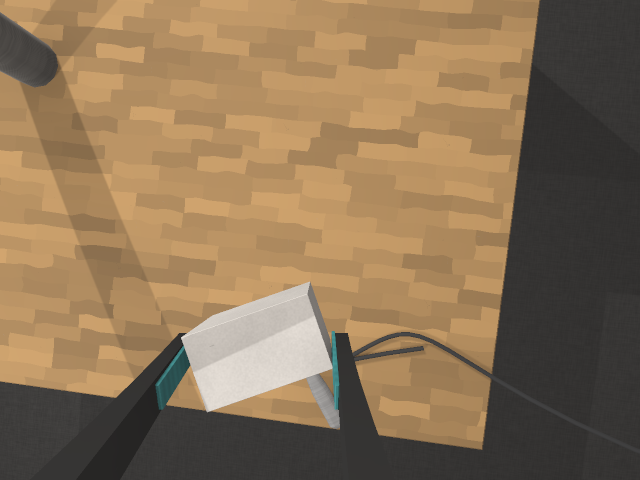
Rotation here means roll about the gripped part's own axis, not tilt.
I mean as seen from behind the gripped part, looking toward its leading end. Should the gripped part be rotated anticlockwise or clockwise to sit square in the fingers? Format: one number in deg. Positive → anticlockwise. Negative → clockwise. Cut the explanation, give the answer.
-19

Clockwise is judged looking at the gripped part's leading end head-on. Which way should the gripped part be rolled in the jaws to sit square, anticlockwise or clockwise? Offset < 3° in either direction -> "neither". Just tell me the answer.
Anticlockwise

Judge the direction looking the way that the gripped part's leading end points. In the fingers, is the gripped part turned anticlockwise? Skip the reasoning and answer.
Yes

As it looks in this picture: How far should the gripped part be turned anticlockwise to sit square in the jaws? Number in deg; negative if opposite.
-19
